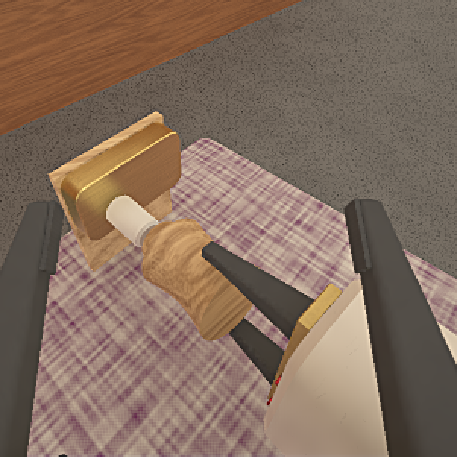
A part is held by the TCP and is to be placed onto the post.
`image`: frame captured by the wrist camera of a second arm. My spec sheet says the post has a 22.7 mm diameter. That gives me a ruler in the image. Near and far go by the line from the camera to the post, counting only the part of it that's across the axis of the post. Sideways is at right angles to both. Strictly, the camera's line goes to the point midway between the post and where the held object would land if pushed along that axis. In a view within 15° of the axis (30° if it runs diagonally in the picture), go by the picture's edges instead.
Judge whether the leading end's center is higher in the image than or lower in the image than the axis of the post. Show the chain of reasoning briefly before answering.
Leading end at [160, 240], post at [150, 235]
Gap along the axis ≈ 10.1 mm
Pushed straight on, it lands at [150, 231]
Its miss has a component of 3.4 px up in the image
Scale that way ≈ 1.49 px/mm
Offset = 3.4 / 1.49 = 2.3 mm
So: Higher
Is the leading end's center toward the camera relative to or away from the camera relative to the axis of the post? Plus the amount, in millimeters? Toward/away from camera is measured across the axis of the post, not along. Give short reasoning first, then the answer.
Leading end at [160, 240], post at [150, 235]
Gap along the axis ≈ 10.1 mm
Pushed straight on, it lands at [150, 231]
Its miss has a component of 2.2 px toward the camera
Scale that way ≈ 0.73 px/mm
Offset = 2.2 / 0.73 = 3.0 mm
So: Toward, 3.0 mm
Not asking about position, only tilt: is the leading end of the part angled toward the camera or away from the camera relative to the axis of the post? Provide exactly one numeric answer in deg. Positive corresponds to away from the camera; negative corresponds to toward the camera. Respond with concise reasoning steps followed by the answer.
If it were straight, the part would be seen about 62° from end-on
It's seen about 52° from end-on
Its tail end leans 62 - 52 = 10° toward the camera, so its leading end points away from the camera
So: 10
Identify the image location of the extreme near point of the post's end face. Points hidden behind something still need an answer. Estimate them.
[144, 231]
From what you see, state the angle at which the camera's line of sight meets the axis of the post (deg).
60°
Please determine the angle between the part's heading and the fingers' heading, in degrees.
8°
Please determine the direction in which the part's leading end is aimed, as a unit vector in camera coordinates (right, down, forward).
[-0.65, -0.42, 0.63]
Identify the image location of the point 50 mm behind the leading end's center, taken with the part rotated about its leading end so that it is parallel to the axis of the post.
[216, 288]
